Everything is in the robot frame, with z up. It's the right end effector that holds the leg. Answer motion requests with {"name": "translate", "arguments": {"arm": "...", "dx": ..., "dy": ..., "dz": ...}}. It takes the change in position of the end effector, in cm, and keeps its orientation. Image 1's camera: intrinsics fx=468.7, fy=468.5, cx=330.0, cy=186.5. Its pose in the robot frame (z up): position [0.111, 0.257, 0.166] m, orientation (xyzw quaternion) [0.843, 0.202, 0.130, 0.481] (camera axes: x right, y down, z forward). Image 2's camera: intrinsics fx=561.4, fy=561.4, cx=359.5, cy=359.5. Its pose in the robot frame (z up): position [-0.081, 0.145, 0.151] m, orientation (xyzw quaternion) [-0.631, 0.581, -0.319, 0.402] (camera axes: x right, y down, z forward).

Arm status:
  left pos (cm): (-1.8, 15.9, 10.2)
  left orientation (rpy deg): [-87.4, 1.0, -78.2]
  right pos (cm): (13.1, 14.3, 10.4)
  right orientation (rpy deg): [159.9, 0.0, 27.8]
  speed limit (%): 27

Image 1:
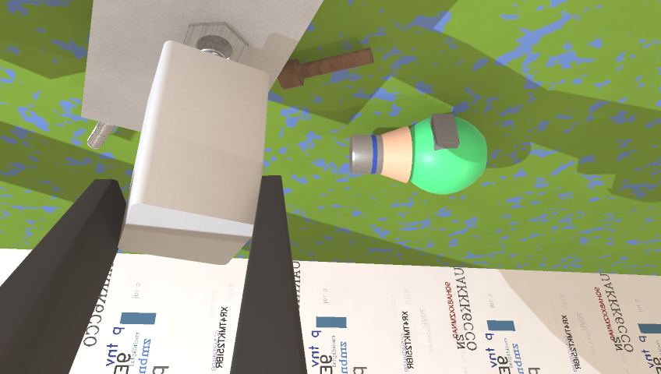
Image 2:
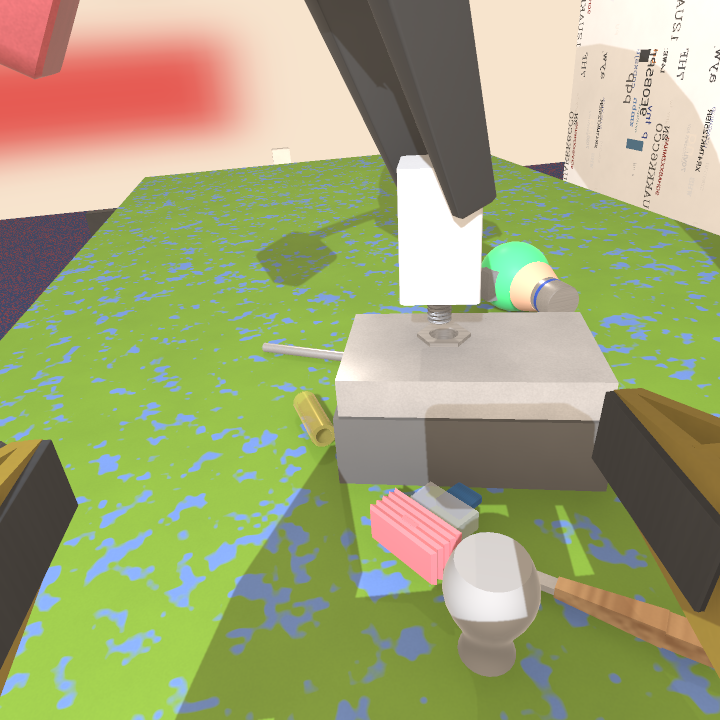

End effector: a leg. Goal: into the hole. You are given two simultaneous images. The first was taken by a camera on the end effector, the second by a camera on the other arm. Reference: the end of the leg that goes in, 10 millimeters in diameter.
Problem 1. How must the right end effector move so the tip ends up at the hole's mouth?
{"name": "translate", "arguments": {"arm": "right", "dx": 0.1, "dy": -0.2, "dz": -0.7}}

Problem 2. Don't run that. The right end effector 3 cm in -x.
{"name": "translate", "arguments": {"arm": "right", "dx": -3.0, "dy": 0.0, "dz": 0.0}}

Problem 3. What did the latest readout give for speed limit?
27%
